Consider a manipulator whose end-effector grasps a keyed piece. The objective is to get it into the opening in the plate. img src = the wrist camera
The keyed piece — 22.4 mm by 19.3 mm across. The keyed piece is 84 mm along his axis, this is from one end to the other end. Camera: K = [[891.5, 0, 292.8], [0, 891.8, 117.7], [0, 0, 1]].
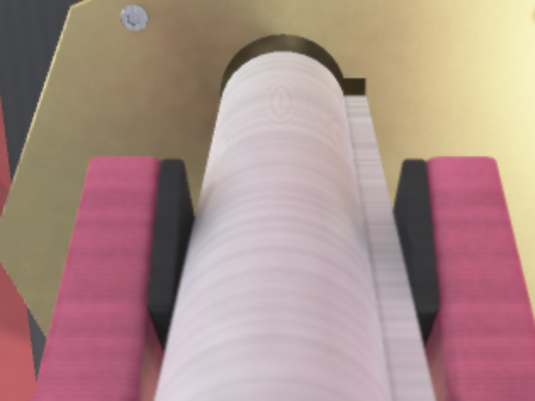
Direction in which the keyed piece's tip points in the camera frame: [0.00, -0.36, 0.93]
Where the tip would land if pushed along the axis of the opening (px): (283, 101)
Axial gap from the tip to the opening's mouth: 3.6 mm

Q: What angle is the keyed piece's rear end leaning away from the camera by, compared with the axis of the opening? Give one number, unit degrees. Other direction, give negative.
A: 0
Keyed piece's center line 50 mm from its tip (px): (277, 280)
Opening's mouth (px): (283, 95)
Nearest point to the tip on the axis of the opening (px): (282, 103)
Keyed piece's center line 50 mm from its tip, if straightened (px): (277, 280)

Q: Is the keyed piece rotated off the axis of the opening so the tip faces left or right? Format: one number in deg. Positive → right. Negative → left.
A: 0

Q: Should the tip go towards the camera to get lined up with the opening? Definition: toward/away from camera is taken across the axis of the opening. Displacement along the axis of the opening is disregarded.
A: Yes

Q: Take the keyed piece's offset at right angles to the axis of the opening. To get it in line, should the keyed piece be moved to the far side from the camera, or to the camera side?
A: To the camera side, 1.1 mm.
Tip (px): (283, 109)
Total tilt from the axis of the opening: 0°
